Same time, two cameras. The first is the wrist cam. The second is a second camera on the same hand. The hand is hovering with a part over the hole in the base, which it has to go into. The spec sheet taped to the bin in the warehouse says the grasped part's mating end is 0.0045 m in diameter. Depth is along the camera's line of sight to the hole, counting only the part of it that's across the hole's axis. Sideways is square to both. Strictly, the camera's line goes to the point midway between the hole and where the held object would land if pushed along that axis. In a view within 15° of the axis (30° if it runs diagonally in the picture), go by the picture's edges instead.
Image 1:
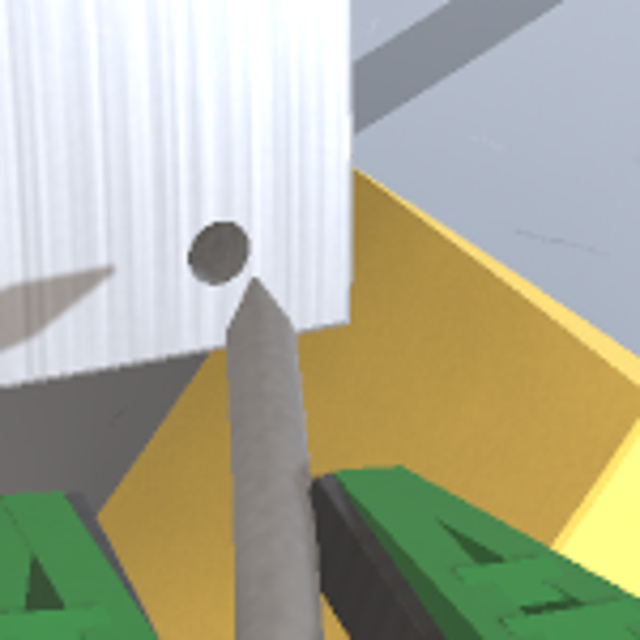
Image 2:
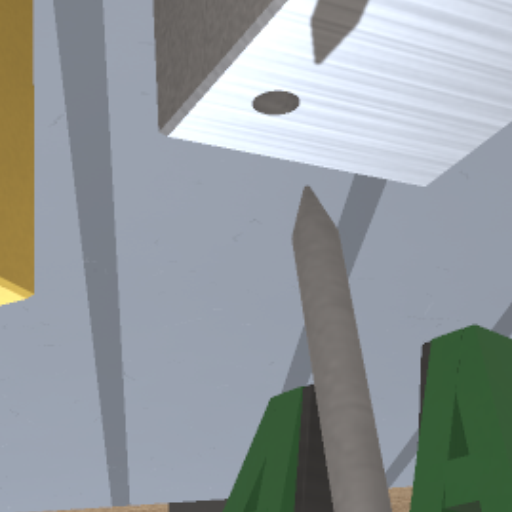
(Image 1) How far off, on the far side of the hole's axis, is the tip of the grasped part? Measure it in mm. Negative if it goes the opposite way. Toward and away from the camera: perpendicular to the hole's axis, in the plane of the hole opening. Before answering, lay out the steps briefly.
Image 1: tip at (254, 281), hole at (219, 253)
Image 2: tip at (307, 188), hole at (276, 103)
Let g be the gap along the axis, d the offset away from image 1's camera, and s the offset downward in image 1
s ≈ -0.3 mm
In image 1 it looks 3.0 mm out along the axis: 0.51 g + 0.86 d = 3.0
In image 2 it looks 8.3 mm out along the axis: 0.87 g + 0.1 d - 0.49 s = 8.3
Solving: g = 9.6 mm, d = -2.2 mm
Final answer: -2.2

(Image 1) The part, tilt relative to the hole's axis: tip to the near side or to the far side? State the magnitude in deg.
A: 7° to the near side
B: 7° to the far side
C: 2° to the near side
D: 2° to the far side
B
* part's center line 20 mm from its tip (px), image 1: (270, 468)
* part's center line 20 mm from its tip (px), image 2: (334, 344)
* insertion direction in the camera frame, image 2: [-0.11, -0.93, 0.34]
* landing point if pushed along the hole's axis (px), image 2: (299, 101)
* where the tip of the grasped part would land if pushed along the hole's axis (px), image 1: (202, 230)

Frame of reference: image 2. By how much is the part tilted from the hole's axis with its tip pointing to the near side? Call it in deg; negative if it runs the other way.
-21

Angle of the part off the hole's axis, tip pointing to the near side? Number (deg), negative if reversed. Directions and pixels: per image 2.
-21

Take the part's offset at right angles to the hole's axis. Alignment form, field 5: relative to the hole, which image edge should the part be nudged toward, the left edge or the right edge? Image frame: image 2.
Left edge
